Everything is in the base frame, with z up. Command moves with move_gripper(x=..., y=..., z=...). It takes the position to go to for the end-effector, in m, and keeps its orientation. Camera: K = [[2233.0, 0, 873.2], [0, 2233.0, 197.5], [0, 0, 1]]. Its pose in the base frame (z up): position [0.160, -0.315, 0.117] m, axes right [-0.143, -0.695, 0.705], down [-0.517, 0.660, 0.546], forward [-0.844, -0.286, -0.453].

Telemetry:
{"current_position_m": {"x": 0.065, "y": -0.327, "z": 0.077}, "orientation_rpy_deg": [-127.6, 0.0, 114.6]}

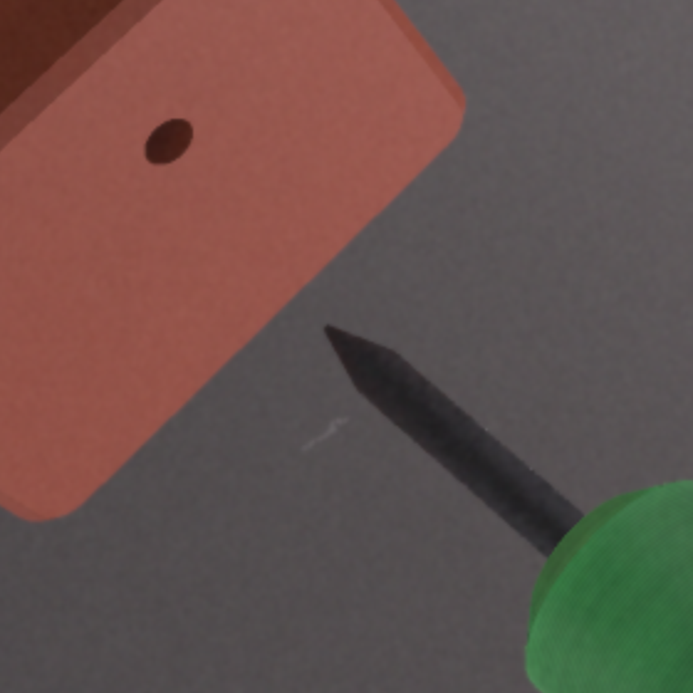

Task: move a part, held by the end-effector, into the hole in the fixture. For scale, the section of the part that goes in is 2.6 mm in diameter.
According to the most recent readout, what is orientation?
[-127.6, 0.0, 114.6]
